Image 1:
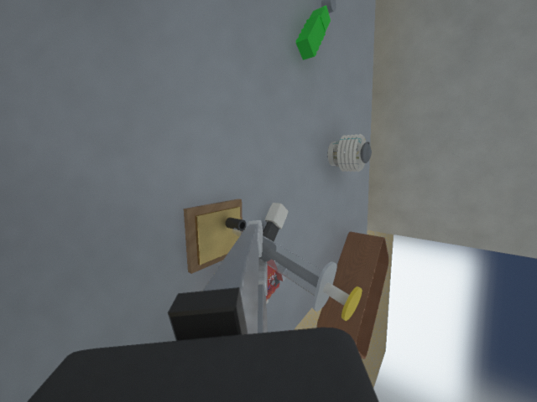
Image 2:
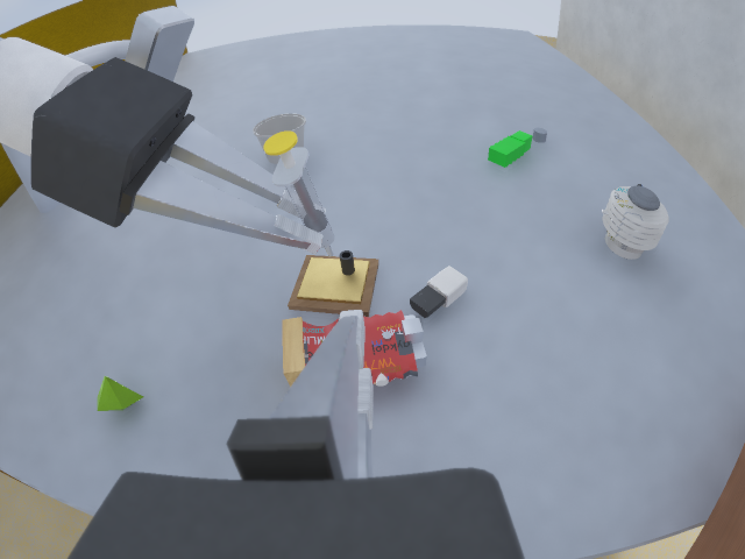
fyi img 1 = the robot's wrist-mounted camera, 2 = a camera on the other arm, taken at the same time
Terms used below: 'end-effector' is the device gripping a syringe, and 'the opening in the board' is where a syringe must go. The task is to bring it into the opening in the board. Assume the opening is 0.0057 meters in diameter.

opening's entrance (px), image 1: (242, 225)
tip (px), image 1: (234, 230)
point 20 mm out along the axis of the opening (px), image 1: (262, 230)
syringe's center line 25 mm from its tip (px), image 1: (257, 245)
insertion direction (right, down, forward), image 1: [-0.79, -0.10, 0.61]
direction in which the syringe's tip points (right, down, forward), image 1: [-0.71, -0.30, 0.64]
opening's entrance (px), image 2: (346, 255)
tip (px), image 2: (330, 254)
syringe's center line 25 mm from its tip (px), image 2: (319, 229)
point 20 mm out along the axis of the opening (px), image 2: (342, 230)
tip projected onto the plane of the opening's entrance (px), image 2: (331, 255)
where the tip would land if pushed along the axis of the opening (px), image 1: (233, 230)
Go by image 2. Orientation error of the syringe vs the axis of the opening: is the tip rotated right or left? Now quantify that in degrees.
9° right
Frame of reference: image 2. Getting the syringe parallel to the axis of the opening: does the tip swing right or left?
left
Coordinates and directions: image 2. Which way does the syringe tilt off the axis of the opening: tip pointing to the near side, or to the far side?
far side
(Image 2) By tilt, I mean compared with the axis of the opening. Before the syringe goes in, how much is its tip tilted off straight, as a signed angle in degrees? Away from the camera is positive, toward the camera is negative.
+9°
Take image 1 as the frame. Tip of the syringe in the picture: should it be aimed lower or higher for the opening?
lower
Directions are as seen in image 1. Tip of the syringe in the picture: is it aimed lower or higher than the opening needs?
higher
